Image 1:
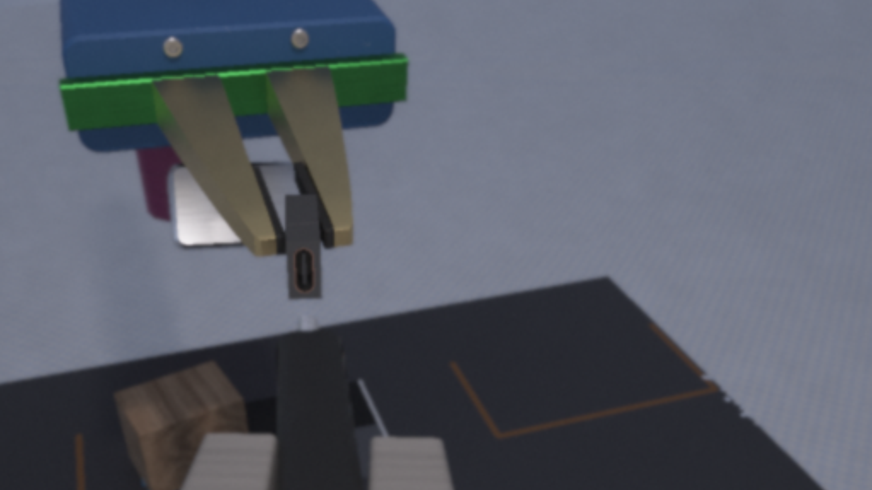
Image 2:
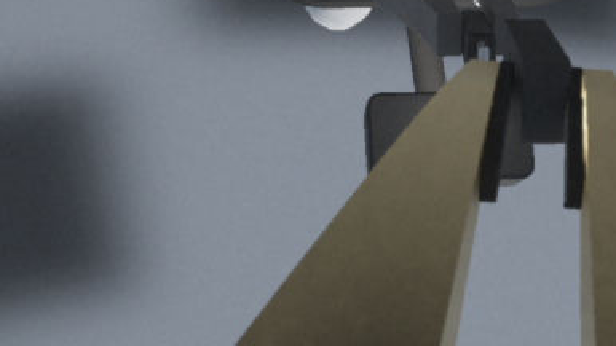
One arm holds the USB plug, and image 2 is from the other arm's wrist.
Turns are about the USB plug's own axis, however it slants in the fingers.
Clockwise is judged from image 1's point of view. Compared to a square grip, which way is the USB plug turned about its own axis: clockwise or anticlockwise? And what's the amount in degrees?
0°

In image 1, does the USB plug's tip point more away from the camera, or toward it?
away
